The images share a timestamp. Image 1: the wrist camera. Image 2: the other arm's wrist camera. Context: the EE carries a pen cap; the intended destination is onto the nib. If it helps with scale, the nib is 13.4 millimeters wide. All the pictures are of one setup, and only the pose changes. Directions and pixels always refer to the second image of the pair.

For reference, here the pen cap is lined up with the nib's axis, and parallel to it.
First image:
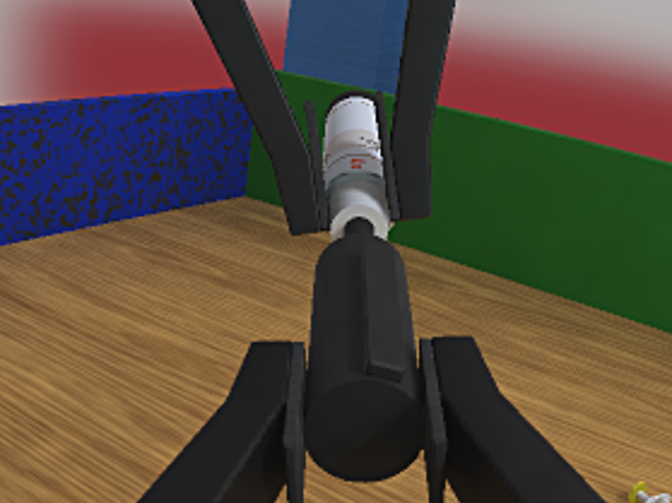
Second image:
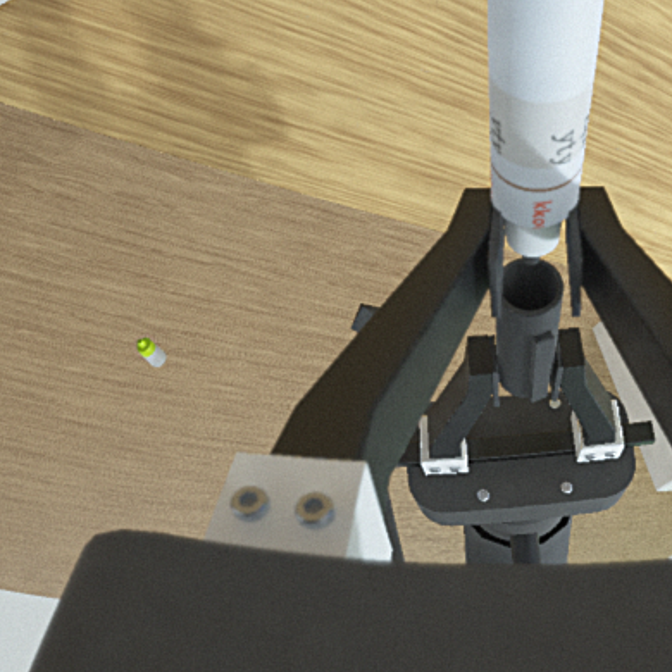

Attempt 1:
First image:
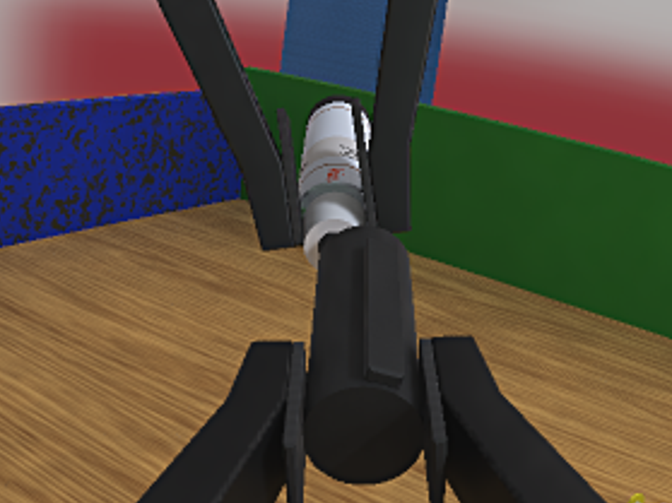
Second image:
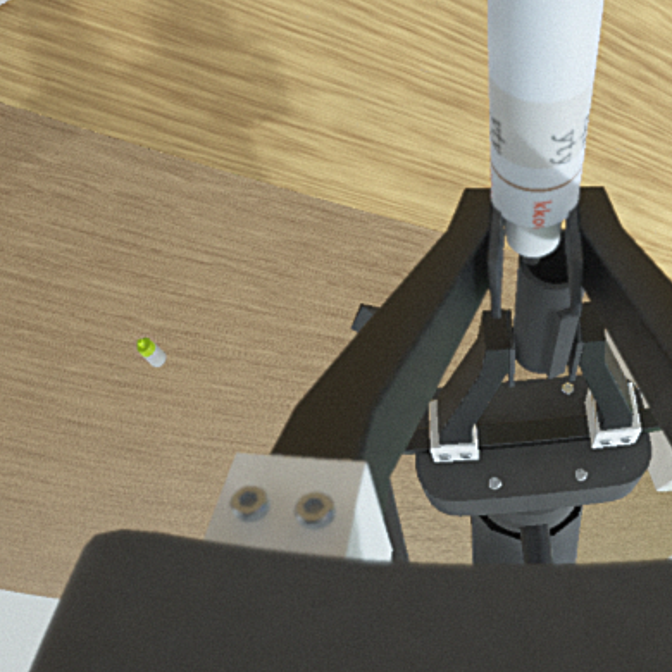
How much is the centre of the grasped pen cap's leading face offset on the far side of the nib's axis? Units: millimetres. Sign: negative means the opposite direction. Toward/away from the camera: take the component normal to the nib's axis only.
0.9

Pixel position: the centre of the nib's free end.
(531,257)

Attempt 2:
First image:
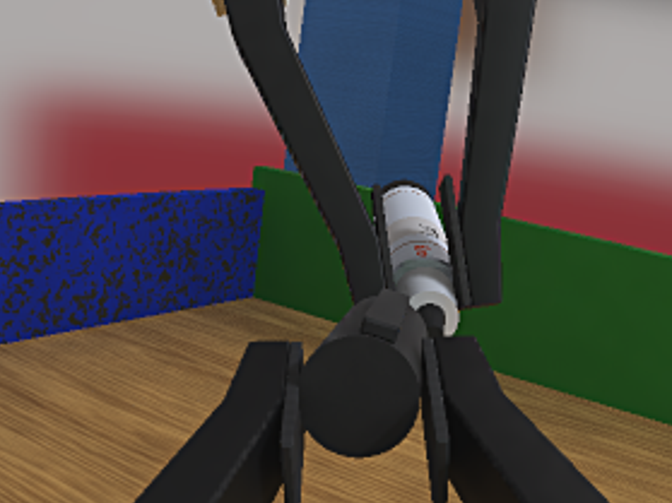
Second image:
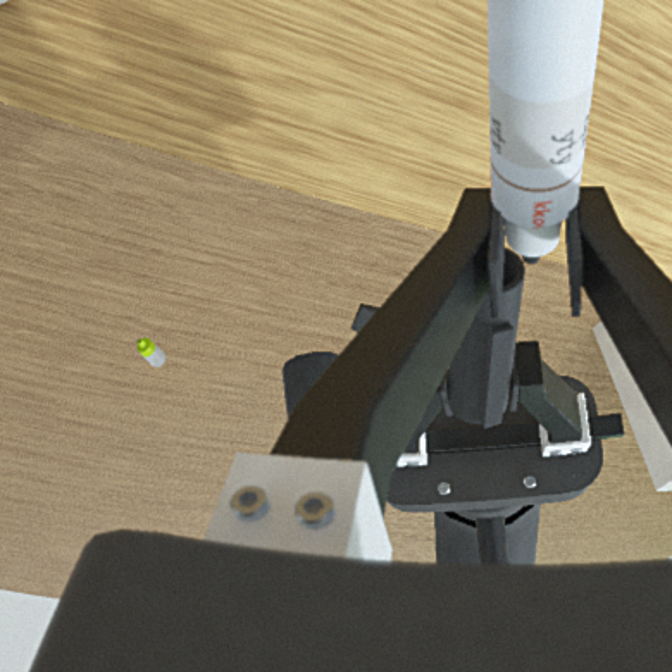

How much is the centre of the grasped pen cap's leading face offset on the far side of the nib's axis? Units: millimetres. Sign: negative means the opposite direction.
-1.4

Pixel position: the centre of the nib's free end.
(531,257)

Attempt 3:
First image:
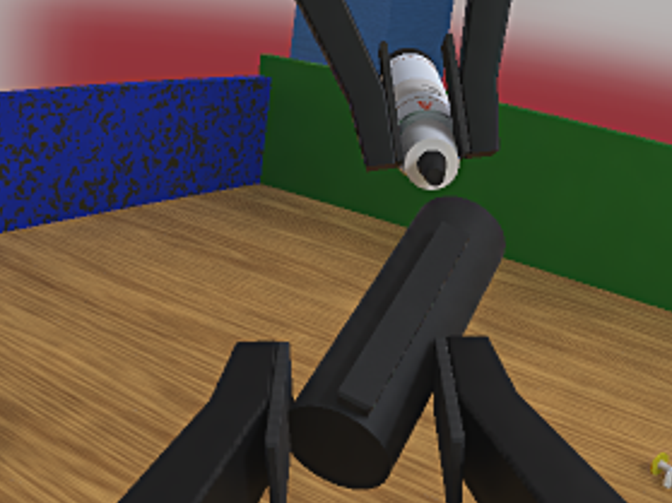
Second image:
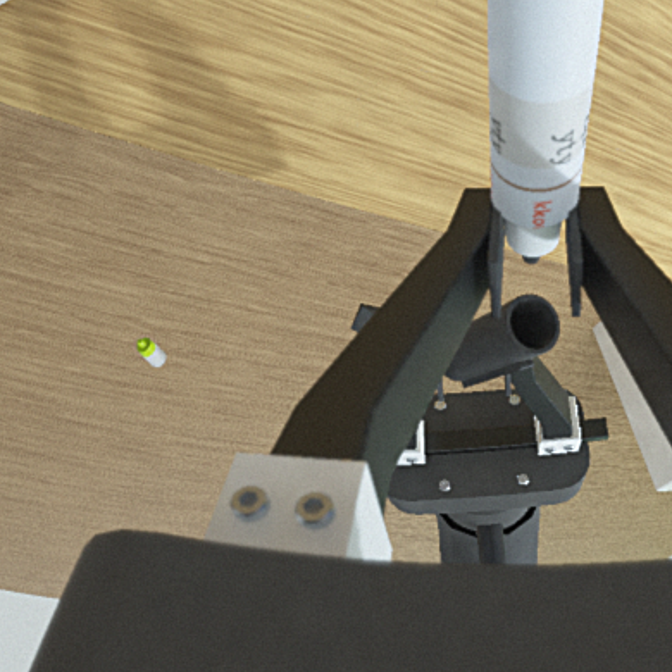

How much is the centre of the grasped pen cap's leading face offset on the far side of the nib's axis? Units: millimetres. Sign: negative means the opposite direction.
0.2

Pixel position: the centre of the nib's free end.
(531,257)
